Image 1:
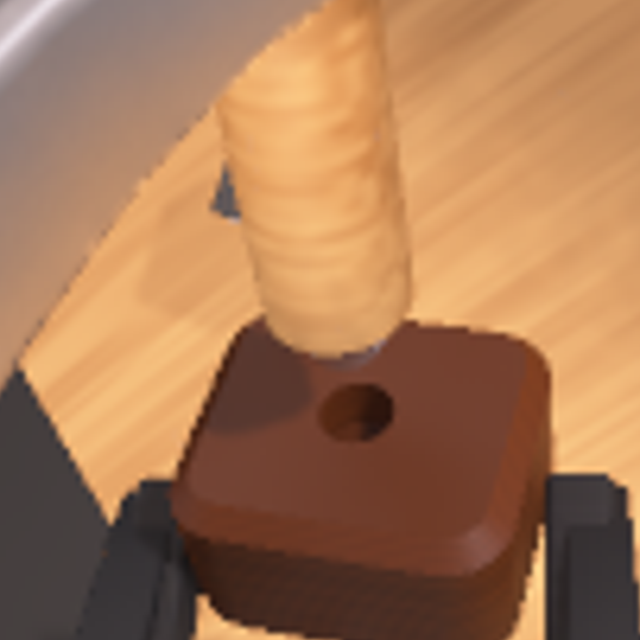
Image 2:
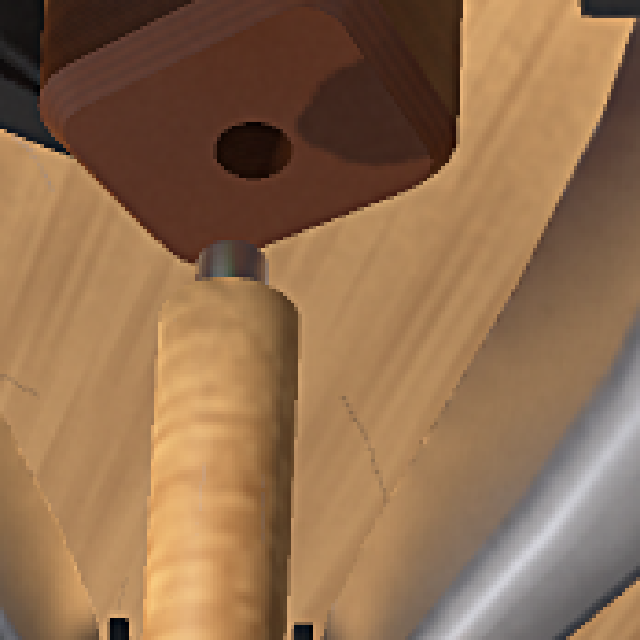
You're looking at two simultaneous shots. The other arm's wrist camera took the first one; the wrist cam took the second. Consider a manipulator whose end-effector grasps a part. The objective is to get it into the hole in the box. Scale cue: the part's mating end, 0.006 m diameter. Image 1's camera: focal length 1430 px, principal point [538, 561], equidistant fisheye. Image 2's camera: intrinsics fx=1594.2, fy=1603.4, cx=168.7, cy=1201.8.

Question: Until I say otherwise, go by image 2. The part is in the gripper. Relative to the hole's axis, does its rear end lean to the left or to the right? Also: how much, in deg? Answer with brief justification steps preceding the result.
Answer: Tip at [232, 262]
30 mm back along its center line: [215, 616]
If it were straight, that would be at [215, 616]
The difference has a component of 0.8 px to the left
At about 12.24 px/mm, that's 0.8 / 12.24 = 0.1 mm
Its rear end leans asin(0.1 / 30) = 0° that way
So: 0°

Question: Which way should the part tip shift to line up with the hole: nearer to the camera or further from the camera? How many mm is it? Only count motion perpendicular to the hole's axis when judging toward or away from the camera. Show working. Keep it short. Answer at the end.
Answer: Image 2: tip at [232, 262], hole at [253, 151]
Image 1: tip at [346, 342], hole at [356, 412]
Let g be the gap along the axis, d the offset away from image 2's camera, and s the offset to the right in image 2
s ≈ -1.3 mm
In image 2 it looks 7.7 mm out along the axis: 0.8 g + 0.6 d = 7.7
In image 1 it looks 0.2 mm across the axis (right is positive): 0.84 d - 0.54 s = 0.2
Solving: g = 10.1 mm, d = -0.6 mm
So: Further, 0.6 mm

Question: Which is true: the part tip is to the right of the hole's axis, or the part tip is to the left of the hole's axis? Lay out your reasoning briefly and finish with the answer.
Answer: Tip at [232, 262], hole at [253, 151]
Gap along the axis ≈ 10.1 mm
Pushed straight in, it lands at [238, 145]
Its miss has a component of 15.3 px to the left
Scale that way ≈ 11.97 px/mm
Offset = 15.3 / 11.97 = 1.3 mm
So: Left

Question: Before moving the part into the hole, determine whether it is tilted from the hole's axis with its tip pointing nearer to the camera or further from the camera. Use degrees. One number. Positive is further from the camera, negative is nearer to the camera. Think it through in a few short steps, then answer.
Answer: If it were straight, the part would be seen about 56° from end-on
It's seen about 56° from end-on
Its rear end leans 56 - 56 = 0°
So: 0
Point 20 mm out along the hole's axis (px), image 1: [324, 239]
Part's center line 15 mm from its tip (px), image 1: [321, 200]
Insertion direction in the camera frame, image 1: [0.02, 0.55, 0.83]
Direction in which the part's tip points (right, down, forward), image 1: [0.02, 0.55, 0.83]
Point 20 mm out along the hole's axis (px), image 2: [242, 382]
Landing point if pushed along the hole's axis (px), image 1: [361, 424]
